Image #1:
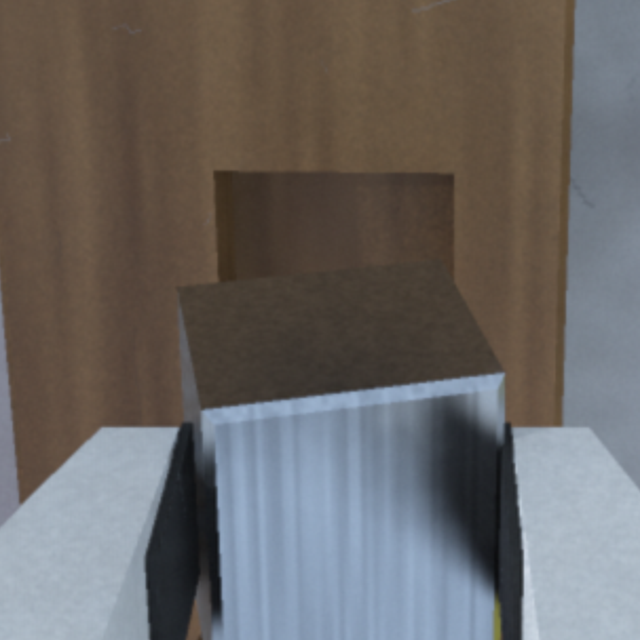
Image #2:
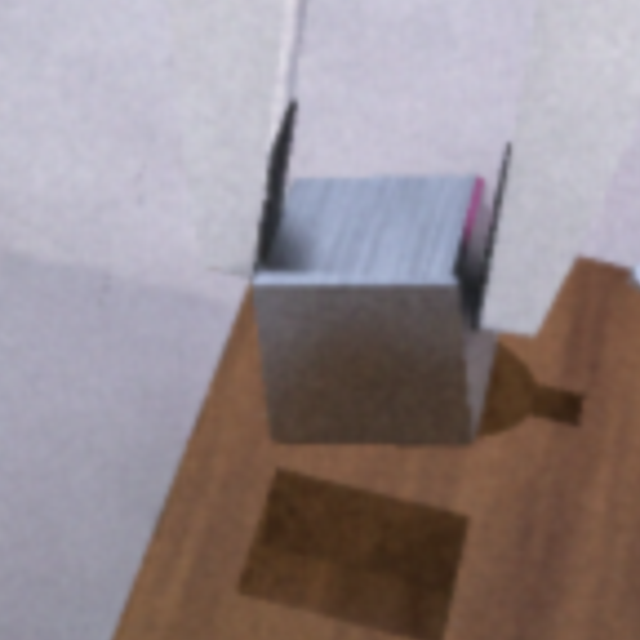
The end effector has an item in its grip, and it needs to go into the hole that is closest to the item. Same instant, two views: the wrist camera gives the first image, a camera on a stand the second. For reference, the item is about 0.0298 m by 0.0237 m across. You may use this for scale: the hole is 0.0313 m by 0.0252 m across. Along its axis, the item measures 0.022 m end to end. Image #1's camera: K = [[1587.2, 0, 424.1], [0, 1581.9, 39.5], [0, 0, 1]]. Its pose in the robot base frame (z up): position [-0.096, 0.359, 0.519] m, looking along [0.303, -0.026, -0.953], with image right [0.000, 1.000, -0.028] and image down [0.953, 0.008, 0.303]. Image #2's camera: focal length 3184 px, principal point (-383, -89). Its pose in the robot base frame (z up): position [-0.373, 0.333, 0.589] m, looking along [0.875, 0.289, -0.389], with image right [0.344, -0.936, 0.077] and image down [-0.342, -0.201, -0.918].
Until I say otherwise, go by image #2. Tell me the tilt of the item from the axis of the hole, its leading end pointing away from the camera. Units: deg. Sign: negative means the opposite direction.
-1

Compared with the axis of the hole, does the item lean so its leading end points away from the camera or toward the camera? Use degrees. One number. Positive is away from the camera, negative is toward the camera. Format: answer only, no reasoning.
-1

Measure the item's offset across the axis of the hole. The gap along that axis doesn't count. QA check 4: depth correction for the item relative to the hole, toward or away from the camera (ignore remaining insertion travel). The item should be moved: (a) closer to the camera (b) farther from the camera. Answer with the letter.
b

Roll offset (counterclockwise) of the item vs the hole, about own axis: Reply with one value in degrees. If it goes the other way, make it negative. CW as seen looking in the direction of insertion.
0

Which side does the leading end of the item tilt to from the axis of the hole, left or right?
right

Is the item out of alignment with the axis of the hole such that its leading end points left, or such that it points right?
right
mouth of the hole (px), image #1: (336, 306)
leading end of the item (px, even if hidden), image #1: (313, 414)
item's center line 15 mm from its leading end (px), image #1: (343, 508)
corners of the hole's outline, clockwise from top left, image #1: (213, 170), (454, 173), (452, 435), (224, 432)
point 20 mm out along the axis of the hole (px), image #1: (319, 403)
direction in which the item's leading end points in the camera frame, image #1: [-0.23, -0.31, 0.92]
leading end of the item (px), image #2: (387, 390)
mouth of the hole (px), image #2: (355, 553)
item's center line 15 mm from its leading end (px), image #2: (376, 278)
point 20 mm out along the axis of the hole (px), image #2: (382, 417)
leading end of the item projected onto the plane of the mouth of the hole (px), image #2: (353, 561)
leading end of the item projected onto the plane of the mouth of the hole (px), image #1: (335, 291)
